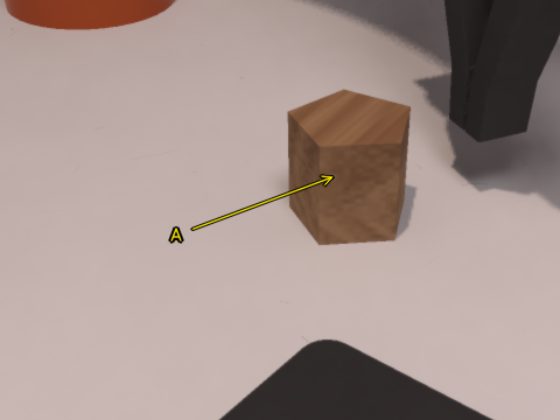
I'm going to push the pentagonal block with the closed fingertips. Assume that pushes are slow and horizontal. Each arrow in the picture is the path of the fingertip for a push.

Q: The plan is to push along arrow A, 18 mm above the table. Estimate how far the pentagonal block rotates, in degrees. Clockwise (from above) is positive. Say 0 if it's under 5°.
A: 0

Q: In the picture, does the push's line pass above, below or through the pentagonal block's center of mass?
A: Through it

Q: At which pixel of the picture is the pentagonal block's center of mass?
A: (351, 167)

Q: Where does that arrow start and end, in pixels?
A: From (192, 229) to (331, 177)
